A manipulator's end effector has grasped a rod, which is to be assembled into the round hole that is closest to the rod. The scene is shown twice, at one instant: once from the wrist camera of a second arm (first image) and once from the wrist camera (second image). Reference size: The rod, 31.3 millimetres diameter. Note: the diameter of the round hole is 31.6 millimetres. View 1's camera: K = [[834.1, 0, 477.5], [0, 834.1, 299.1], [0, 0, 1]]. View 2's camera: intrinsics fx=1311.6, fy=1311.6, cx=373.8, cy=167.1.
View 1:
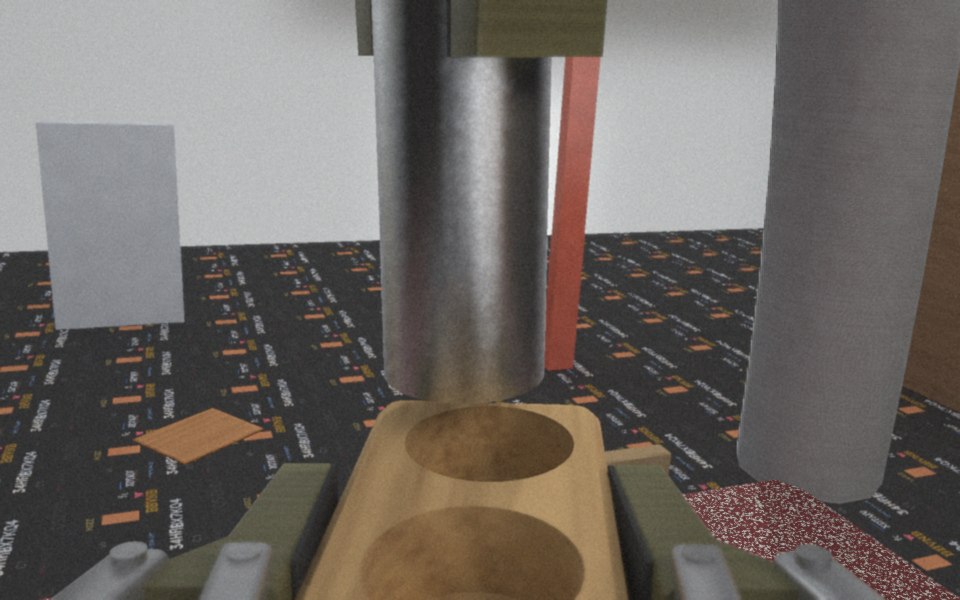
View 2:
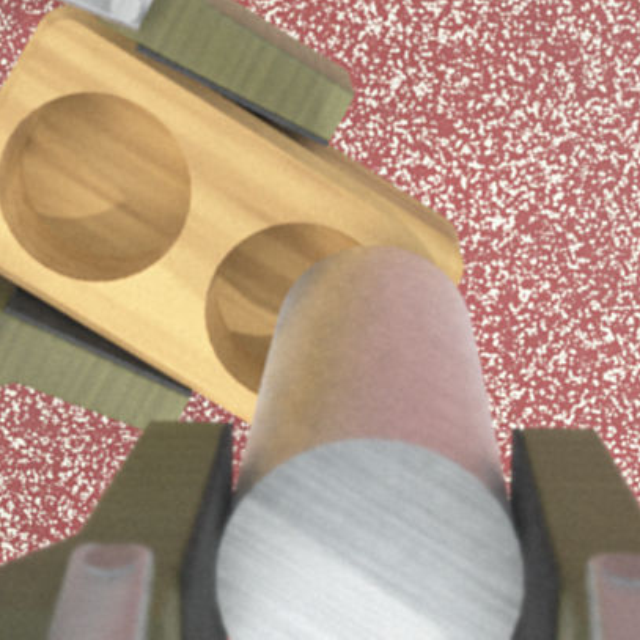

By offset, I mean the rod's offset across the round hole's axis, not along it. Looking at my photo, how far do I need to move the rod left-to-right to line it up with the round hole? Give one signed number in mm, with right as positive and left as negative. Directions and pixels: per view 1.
+4.8 mm
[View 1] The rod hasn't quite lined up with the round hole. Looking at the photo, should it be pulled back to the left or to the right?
It should be pulled back to the right.
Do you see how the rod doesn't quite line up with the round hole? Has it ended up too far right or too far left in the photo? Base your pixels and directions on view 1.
It's ended up too far left.
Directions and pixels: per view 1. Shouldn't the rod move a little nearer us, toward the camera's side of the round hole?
Yes
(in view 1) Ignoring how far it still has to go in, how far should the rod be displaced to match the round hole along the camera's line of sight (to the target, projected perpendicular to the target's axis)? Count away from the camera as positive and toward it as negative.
-11.4 mm
